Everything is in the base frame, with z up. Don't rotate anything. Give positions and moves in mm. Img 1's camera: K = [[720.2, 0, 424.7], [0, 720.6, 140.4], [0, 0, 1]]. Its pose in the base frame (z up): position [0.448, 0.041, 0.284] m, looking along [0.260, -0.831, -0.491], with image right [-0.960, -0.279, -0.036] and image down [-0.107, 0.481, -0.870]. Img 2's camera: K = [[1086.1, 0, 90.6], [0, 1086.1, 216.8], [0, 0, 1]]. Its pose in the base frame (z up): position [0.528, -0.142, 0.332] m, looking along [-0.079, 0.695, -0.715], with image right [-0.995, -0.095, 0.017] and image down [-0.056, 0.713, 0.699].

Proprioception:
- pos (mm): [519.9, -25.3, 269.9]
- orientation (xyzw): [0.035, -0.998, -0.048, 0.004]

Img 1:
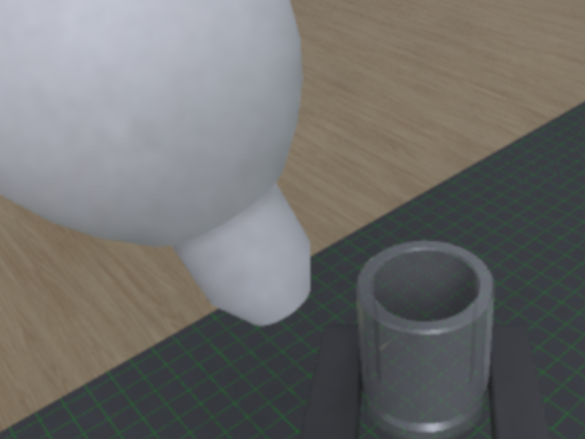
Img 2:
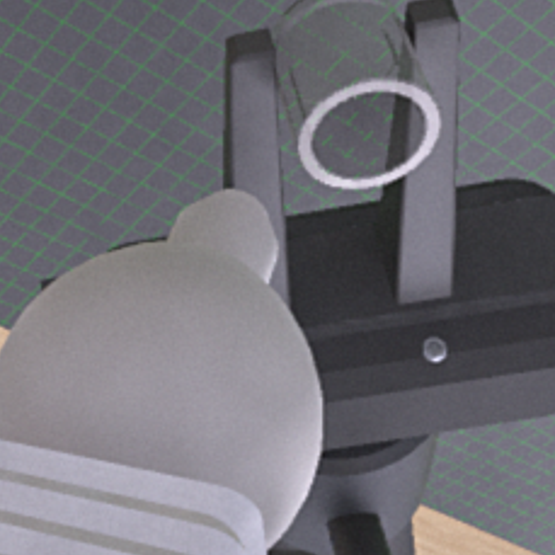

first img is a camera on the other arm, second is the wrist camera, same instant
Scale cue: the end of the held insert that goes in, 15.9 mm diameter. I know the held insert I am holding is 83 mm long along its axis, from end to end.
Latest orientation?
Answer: [0.035, -0.998, -0.048, 0.004]
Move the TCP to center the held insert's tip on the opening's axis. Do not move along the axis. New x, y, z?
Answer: [502.0, -38.8, 269.2]
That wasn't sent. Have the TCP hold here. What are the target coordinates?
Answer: [519.9, -25.3, 269.9]
